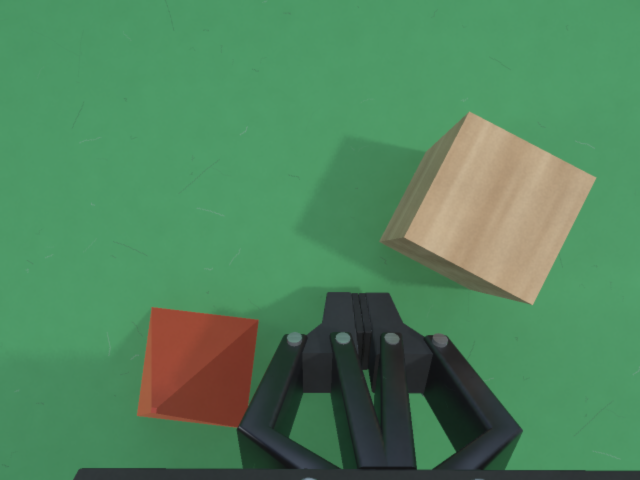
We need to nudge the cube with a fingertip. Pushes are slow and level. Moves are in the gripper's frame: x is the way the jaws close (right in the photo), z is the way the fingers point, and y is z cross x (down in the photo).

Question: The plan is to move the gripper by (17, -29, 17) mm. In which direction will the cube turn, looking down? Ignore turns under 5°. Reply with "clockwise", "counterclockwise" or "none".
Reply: clockwise
